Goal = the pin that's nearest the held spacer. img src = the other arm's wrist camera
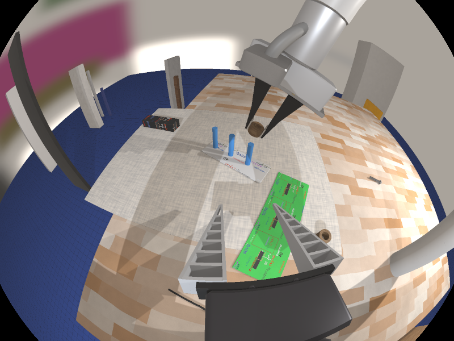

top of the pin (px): [251, 144]
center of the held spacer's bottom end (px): [254, 132]
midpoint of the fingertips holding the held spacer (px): [254, 131]
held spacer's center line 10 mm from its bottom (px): [256, 128]
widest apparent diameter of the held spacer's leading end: 14 px
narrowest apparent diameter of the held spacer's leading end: 8 px
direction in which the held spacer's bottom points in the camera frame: [-0.29, 0.51, 0.81]
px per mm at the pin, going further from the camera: 0.4
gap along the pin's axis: 21 mm
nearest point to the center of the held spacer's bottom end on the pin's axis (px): [252, 134]
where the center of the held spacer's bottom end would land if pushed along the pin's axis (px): [252, 142]
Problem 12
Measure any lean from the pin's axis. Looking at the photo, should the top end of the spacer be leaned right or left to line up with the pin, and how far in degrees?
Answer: Left, 17°
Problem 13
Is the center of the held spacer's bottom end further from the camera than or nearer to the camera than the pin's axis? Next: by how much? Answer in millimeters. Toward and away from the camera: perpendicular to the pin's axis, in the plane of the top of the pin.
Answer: Unclear from this view: probably between 2 mm further and 14 mm further. A closer look or another angle would help.
